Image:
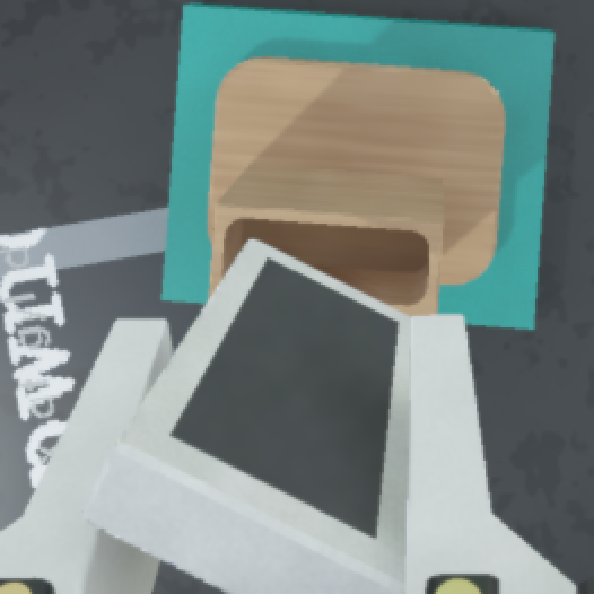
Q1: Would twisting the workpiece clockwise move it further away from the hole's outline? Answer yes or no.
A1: Yes
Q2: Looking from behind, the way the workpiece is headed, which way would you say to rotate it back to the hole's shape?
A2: Counterclockwise.
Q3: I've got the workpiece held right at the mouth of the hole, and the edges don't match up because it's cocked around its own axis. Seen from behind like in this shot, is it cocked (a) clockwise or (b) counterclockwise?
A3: a
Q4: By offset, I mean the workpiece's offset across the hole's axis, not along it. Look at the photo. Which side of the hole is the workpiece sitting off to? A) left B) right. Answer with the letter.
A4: B
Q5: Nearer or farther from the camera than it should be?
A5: farther
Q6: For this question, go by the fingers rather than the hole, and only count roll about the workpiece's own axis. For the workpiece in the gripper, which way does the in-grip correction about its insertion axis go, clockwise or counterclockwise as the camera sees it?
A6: counterclockwise
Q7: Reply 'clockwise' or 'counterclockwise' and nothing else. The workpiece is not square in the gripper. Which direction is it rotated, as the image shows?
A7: clockwise
